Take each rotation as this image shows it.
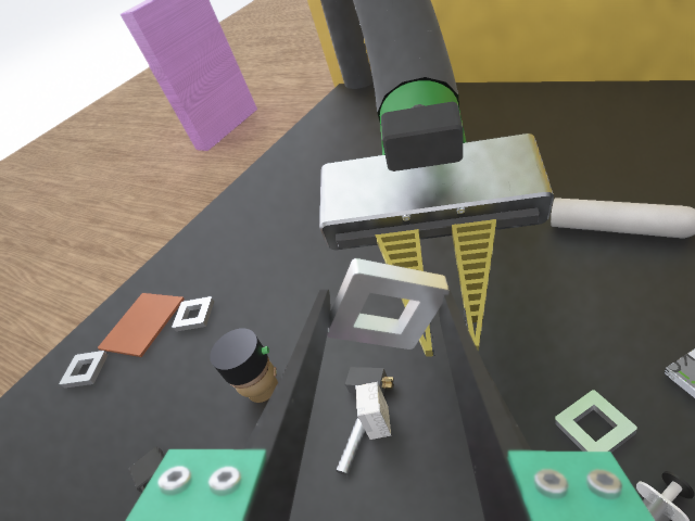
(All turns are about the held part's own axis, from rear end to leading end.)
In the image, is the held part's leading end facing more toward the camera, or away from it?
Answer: away
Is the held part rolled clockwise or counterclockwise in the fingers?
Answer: clockwise
